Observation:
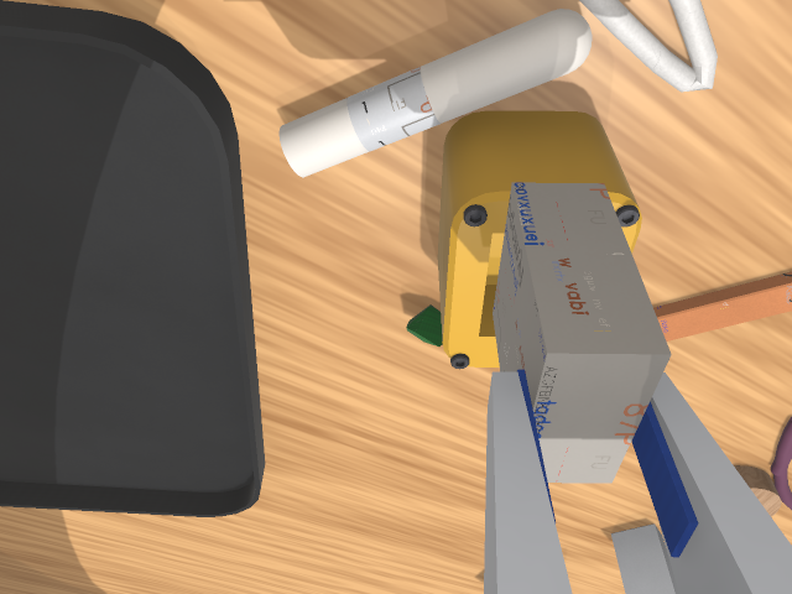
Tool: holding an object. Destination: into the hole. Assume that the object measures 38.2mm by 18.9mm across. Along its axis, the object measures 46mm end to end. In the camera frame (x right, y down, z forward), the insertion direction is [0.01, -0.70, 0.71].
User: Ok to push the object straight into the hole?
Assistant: No. Shift the object 7.2 mm left and 24.4 mm away from the camera. Then guide it straight in.
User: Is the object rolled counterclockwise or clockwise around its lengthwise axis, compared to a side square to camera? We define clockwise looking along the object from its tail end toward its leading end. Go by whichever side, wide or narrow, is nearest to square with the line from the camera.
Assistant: Clockwise
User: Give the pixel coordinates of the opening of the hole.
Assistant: [520, 289]
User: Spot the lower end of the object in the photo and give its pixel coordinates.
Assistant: [543, 254]
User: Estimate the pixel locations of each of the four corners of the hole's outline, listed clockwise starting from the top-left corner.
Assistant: [492, 233], [568, 233], [543, 336], [478, 336]
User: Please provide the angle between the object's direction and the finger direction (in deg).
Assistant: 4
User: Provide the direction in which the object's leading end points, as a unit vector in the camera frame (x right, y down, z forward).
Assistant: [0.01, -0.70, 0.72]
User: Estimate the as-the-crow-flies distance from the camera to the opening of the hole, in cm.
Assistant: 17.3 cm
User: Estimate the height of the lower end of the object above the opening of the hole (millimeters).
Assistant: 15.4
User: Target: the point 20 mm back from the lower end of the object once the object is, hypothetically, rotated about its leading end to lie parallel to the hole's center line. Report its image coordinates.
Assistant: [558, 318]
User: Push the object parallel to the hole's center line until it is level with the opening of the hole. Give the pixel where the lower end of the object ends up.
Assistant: [533, 213]
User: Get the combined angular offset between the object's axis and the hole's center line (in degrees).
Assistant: 1
